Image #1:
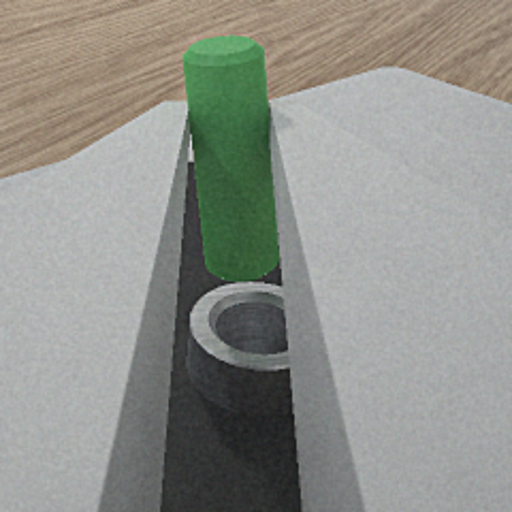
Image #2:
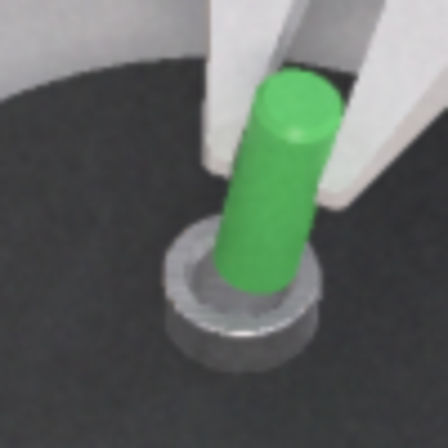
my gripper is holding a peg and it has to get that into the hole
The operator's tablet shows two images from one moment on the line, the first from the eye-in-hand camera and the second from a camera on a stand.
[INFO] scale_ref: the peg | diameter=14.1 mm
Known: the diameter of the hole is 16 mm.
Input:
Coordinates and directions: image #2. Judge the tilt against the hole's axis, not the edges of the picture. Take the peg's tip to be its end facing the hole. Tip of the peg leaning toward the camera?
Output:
No

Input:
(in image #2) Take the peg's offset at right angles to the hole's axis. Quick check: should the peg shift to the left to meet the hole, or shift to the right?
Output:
It should shift to the left.

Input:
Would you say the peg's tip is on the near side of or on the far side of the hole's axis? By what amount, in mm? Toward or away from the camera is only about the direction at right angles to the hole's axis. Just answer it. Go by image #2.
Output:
5.4 mm to the near side

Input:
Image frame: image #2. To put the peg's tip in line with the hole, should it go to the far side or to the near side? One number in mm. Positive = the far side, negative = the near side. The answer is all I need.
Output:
5.4
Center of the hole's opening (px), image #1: x=258, y=321
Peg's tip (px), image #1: x=242, y=265
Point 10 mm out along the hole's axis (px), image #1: x=263, y=276
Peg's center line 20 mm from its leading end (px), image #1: x=234, y=170
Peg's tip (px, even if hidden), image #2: x=254, y=263
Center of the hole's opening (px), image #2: x=241, y=271
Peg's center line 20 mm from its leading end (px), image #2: x=274, y=190
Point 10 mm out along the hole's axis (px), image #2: x=242, y=233
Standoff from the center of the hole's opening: 9.0 mm
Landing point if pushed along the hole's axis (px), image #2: x=253, y=297
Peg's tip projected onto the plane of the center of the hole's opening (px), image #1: x=239, y=305

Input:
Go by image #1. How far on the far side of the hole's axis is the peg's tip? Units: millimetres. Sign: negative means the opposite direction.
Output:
4.3

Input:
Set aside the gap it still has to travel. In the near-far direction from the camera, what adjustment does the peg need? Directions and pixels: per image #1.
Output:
Move it nearer the camera.
